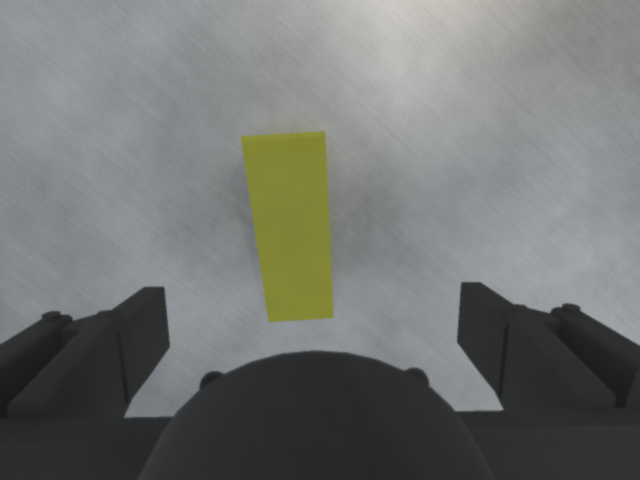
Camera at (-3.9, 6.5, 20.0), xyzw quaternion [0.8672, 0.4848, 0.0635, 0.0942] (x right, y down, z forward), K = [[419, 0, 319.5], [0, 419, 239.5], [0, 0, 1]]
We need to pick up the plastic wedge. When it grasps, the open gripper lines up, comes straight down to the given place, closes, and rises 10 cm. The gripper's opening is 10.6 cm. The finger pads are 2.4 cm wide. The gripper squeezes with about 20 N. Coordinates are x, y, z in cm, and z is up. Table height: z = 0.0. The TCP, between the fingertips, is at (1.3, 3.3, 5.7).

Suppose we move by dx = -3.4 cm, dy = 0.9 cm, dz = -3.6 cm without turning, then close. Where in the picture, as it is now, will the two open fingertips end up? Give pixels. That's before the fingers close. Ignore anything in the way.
(165, 211) and (413, 208)

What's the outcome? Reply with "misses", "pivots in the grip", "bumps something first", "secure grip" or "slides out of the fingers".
secure grip
